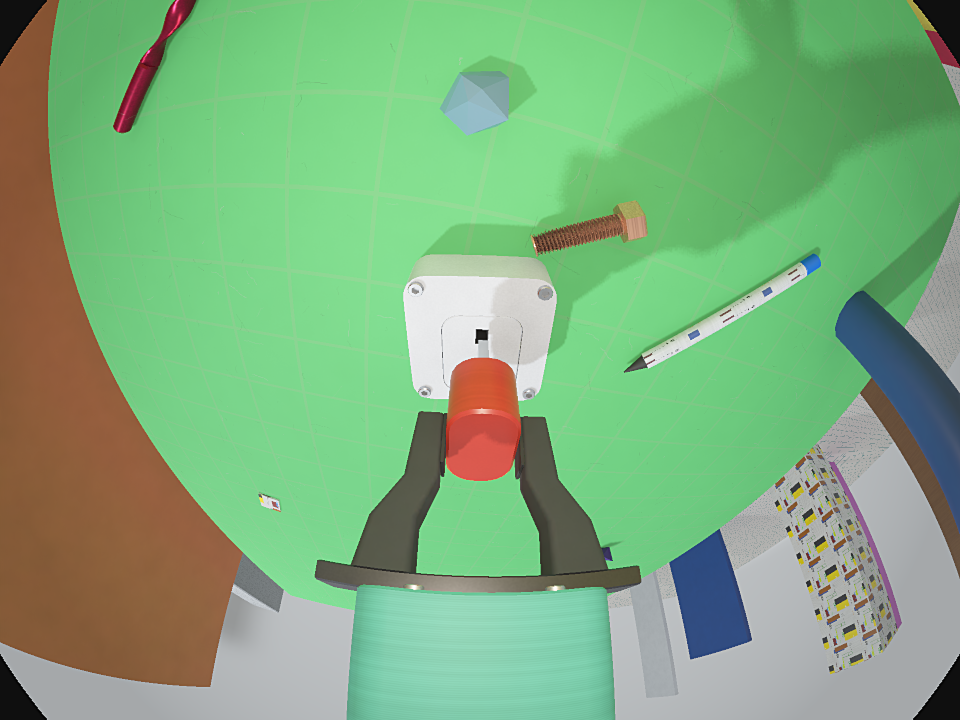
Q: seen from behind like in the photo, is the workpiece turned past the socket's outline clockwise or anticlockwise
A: clockwise

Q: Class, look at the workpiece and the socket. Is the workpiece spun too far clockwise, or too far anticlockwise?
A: clockwise

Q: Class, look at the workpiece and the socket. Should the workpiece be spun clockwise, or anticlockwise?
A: anticlockwise
